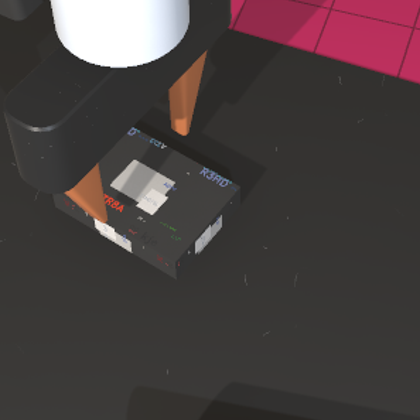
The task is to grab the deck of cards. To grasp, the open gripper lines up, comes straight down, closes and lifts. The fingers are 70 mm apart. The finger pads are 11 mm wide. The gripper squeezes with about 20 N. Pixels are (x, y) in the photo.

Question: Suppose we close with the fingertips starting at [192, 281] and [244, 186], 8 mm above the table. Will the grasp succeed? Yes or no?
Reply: No
